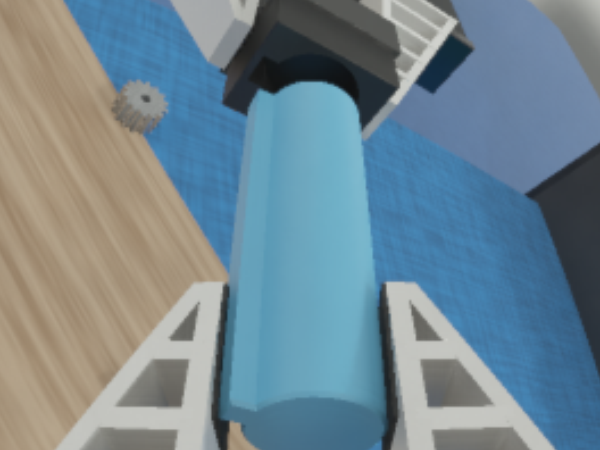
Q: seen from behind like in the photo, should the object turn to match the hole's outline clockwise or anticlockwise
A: clockwise
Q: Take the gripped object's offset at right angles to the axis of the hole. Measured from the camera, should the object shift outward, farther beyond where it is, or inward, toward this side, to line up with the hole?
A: Outward
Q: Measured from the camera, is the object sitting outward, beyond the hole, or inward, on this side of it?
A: Inward
